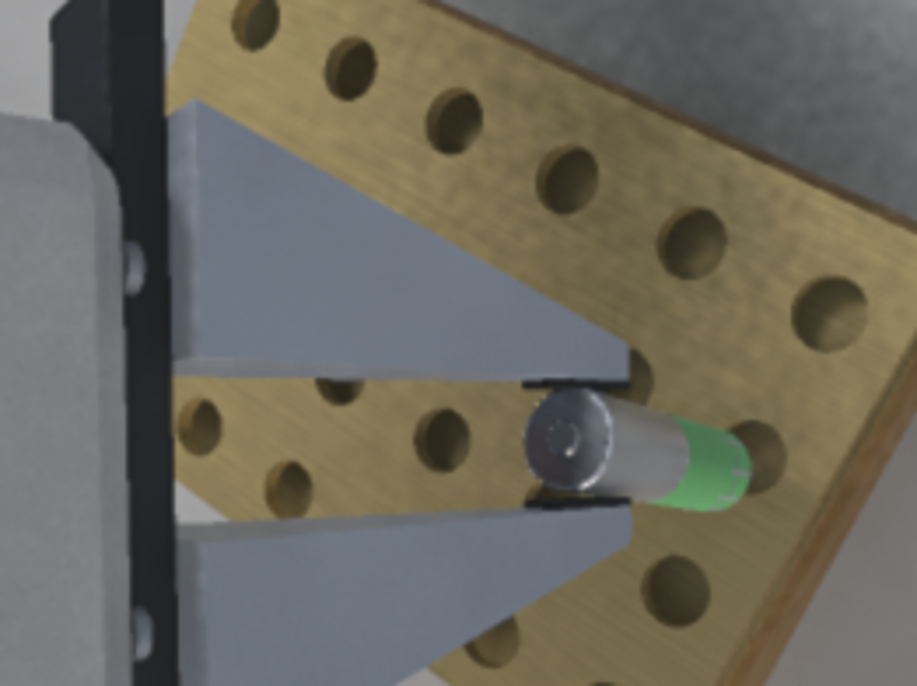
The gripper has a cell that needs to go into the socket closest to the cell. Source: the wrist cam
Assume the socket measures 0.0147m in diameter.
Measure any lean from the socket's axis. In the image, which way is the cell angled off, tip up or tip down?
Tip down

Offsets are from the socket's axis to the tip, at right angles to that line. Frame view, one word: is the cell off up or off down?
down

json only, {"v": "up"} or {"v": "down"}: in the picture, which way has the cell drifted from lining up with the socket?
{"v": "down"}

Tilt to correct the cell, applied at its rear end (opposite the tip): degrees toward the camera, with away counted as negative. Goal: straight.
5.3°

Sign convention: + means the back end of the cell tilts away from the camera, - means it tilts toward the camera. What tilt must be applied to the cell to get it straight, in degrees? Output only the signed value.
-5.3
